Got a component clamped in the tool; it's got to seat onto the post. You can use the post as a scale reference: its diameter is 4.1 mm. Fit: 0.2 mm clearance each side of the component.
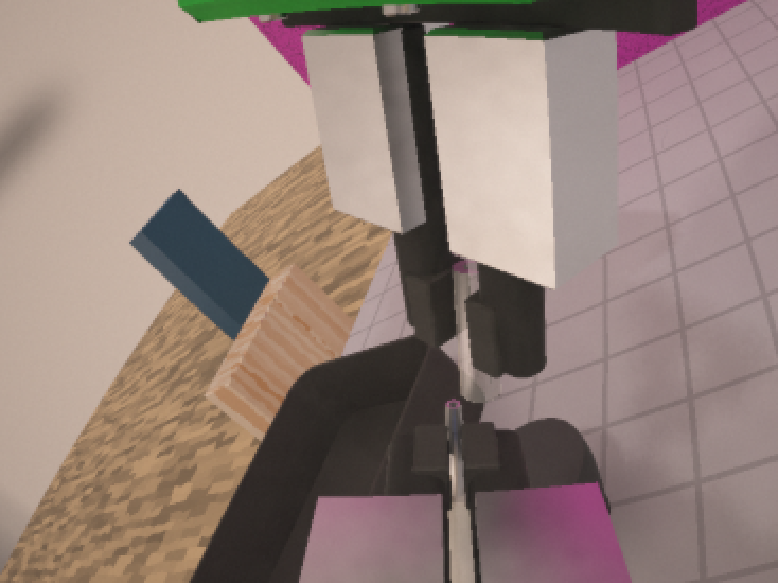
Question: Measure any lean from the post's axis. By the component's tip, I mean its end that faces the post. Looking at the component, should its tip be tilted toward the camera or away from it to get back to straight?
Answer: away

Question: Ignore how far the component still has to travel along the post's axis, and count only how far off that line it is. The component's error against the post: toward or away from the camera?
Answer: Away

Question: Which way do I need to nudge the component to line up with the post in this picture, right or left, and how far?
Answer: Left, 6.4 mm

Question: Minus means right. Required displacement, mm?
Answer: 6.4 mm
